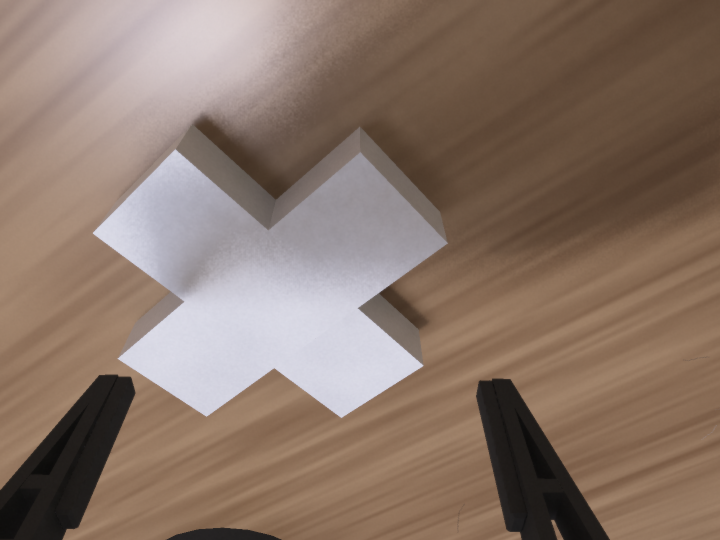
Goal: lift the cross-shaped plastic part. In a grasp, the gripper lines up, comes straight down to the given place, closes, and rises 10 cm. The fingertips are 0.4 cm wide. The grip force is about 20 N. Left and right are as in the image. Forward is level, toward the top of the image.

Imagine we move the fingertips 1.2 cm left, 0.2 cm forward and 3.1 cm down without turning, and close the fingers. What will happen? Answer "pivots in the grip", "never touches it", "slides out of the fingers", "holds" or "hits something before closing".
holds

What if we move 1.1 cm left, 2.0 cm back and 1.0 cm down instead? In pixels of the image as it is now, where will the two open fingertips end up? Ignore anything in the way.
(118, 419) and (408, 421)

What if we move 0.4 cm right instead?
(158, 382) and (501, 386)

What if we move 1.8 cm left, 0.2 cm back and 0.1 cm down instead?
(40, 388) and (377, 392)
